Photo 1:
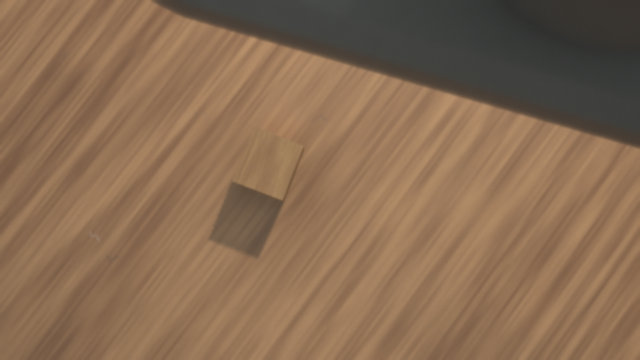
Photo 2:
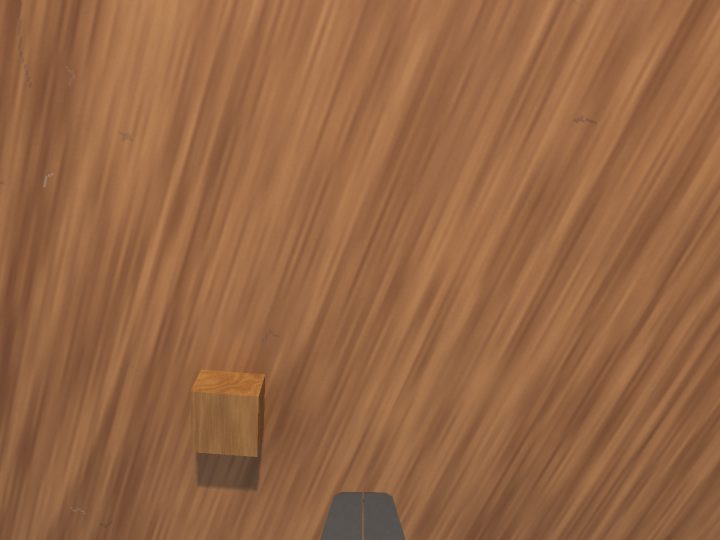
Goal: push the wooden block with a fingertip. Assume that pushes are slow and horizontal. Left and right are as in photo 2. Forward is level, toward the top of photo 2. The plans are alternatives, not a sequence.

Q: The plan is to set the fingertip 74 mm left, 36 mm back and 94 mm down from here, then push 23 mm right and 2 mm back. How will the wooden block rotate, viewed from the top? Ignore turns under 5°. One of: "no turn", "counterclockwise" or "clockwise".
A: clockwise

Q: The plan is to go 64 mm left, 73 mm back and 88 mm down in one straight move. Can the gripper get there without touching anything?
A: Yes

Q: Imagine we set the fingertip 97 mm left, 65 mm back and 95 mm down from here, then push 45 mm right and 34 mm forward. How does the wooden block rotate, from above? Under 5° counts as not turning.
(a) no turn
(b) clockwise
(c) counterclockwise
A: b

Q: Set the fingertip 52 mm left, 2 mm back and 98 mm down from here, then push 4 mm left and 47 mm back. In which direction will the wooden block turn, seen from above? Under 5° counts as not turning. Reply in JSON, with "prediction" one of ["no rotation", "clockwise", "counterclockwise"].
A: {"prediction": "counterclockwise"}

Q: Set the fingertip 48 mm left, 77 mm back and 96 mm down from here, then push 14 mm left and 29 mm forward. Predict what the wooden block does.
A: It slides, and turns clockwise by about 45° (seen from above).

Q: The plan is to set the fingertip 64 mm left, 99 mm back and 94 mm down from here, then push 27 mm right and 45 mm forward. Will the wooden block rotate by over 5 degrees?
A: Yes
